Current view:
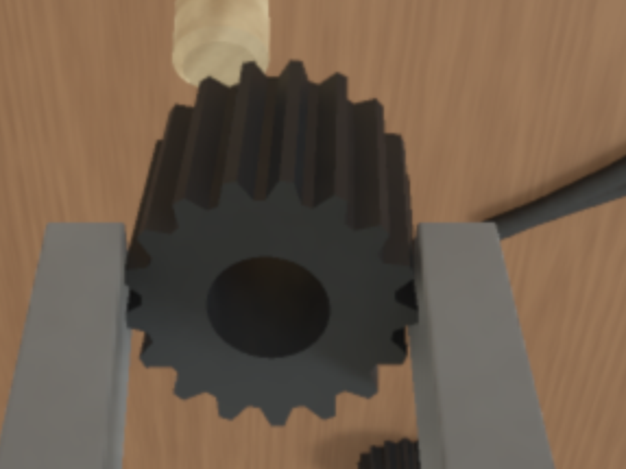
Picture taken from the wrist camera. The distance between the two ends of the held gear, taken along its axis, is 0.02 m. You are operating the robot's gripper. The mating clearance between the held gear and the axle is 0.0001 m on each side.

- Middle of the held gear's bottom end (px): (280, 172)
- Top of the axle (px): (220, 67)
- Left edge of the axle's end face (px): (182, 66)
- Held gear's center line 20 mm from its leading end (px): (268, 306)
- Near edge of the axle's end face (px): (220, 41)
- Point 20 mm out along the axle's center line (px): (214, 232)
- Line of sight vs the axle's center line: 48°
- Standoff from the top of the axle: 11.8 mm
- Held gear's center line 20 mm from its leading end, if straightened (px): (282, 362)
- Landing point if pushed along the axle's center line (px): (279, 80)
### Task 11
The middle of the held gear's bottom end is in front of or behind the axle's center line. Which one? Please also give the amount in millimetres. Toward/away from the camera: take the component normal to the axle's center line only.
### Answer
Behind, 1.9 mm
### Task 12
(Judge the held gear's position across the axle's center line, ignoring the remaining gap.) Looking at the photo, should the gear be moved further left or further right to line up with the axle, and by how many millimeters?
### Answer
Further left, 6.1 mm
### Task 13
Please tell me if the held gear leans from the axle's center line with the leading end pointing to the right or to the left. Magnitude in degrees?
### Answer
Right, 4°
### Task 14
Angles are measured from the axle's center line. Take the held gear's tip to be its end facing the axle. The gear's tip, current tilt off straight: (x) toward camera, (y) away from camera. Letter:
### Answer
y
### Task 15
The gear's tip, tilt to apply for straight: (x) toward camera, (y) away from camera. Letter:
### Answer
x
